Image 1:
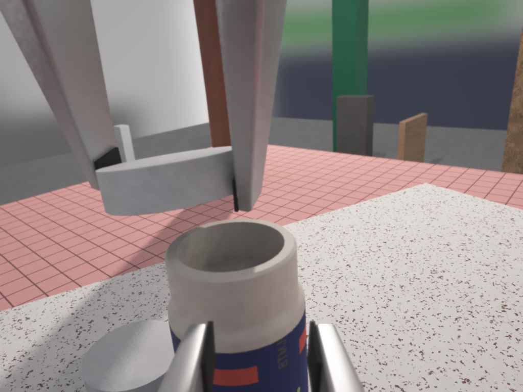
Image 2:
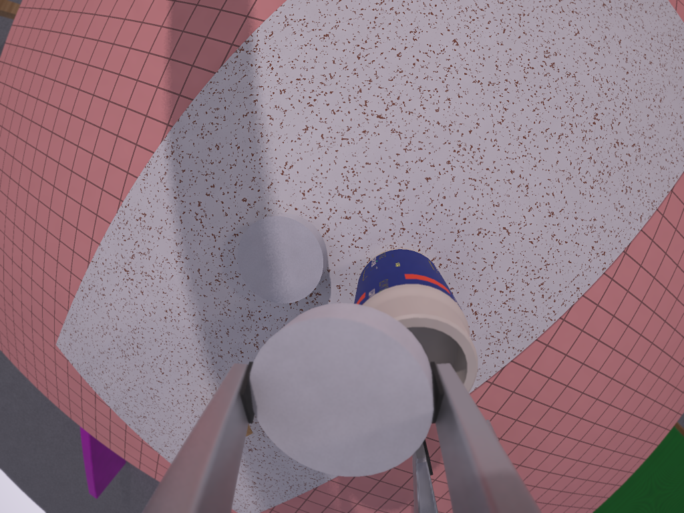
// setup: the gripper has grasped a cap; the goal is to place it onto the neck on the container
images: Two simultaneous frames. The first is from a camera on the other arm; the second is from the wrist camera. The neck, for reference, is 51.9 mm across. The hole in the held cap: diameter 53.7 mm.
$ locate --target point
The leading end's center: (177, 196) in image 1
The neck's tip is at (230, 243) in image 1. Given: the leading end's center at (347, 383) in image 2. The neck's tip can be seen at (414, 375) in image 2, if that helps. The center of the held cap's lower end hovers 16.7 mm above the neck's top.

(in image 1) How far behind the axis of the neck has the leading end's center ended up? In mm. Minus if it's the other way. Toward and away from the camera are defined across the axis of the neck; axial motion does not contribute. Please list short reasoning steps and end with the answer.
Image 1: leading end at (177, 196), neck at (230, 243)
Image 2: leading end at (347, 383), neck at (414, 375)
Let g be the gap along the axis, d the offset away from image 1's camera, and s the offset to the right in image 1
s ≈ -18.7 mm
In image 1 it looks 22.0 mm out along the axis: 0.9 g + 0.44 d + 0.03 s = 22.0
In image 2 it looks -0.7 mm out along the axis: 0.56 g - 0.8 d - 0.21 s = -0.7
Solving: g = 16.6 mm, d = 17.4 mm
Answer: 17.4

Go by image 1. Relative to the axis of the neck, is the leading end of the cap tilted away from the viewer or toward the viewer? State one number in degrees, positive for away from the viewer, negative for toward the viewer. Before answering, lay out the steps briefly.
Leading end at (177, 196)
10 mm back along its center line: (172, 172)
If it were straight, that would be at (173, 173)
The difference has a component of 1.0 px away from the viewer
At about 0.65 px/mm, that's 1.0 / 0.65 = 1.5 mm
Its rear end leans asin(1.5 / 10) = 9° that way, so its leading end points toward the viewer
Answer: -9
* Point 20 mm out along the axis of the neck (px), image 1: (225, 196)
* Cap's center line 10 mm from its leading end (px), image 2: (340, 397)
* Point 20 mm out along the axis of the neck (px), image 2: (418, 407)
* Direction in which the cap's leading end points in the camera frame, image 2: [0.22, -0.12, 0.97]
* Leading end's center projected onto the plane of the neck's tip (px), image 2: (351, 358)
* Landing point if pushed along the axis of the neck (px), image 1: (182, 232)

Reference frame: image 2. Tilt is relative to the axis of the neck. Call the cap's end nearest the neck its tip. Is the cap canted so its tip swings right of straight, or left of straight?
Right
